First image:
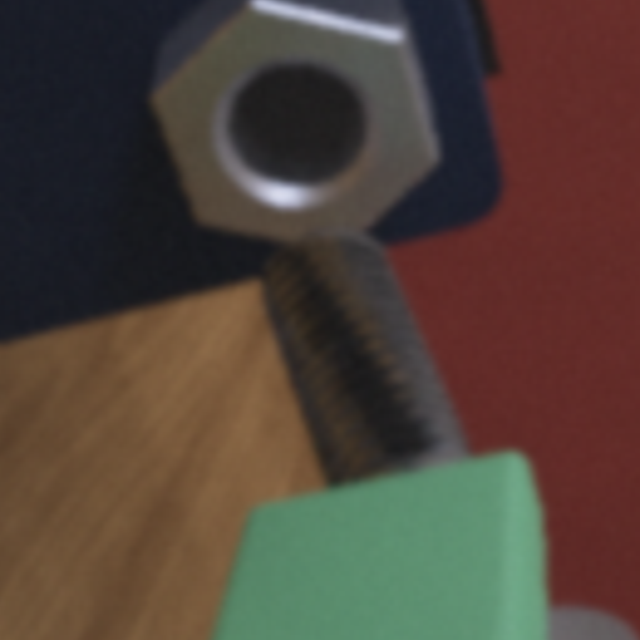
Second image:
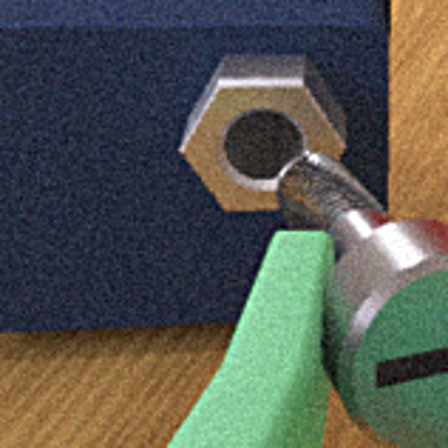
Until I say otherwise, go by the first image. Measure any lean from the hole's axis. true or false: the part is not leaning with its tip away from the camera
true
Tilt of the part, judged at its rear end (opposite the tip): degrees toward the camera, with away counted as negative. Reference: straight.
-12°
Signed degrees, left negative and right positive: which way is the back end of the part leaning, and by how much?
+15°
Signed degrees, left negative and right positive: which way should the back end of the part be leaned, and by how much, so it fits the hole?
-15°
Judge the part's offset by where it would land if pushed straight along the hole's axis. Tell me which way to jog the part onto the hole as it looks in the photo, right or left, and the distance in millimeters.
Left, 2.4 millimeters
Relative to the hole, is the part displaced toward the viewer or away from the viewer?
Away from the viewer
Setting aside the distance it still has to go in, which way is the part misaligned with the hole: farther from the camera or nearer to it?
Farther
